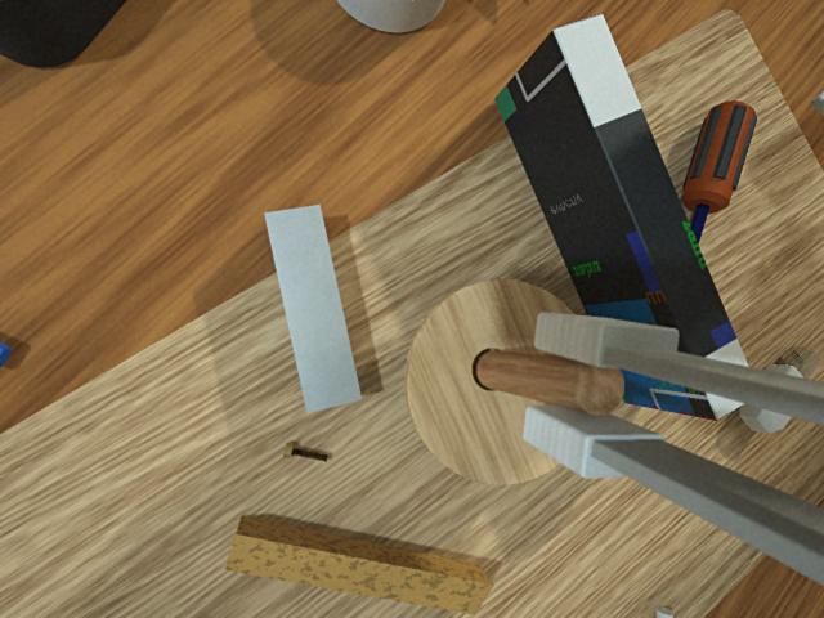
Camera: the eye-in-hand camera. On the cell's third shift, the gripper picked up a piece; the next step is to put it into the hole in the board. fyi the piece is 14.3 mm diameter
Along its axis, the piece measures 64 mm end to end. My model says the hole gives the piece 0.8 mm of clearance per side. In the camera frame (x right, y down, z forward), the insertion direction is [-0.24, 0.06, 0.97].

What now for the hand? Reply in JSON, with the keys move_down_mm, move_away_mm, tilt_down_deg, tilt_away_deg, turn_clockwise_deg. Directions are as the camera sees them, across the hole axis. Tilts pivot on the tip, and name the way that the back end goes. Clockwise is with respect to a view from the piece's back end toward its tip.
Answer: {"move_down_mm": 0.0, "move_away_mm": -0.5, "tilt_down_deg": 0, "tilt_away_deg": 0, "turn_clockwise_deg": 0}

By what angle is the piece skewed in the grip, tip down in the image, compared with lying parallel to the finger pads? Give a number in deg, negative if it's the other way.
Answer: +8

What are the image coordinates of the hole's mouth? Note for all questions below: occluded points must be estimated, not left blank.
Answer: (491, 369)

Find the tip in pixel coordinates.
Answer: (494, 369)

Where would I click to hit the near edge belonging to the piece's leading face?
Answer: (476, 367)

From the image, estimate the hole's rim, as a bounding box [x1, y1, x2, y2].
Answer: [471, 348, 511, 390]

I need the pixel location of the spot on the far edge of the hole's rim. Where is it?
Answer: (511, 372)

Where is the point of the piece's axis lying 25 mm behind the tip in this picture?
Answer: (526, 374)

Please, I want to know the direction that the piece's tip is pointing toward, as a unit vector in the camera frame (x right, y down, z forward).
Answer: [-0.24, 0.06, 0.97]

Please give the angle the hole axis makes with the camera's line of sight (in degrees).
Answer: 23

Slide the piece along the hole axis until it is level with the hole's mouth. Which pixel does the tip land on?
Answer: (493, 369)

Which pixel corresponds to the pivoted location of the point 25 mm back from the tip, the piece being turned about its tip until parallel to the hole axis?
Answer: (525, 374)
